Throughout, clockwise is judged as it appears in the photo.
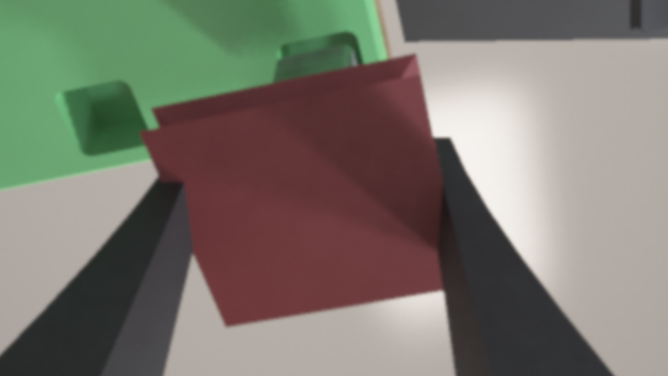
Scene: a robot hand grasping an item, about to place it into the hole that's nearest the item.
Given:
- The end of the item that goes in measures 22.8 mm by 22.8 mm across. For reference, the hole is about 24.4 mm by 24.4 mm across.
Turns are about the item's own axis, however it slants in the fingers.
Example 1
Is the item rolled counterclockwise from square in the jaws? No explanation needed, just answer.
yes
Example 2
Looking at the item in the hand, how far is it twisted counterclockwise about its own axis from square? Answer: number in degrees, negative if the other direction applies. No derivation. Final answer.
13.3
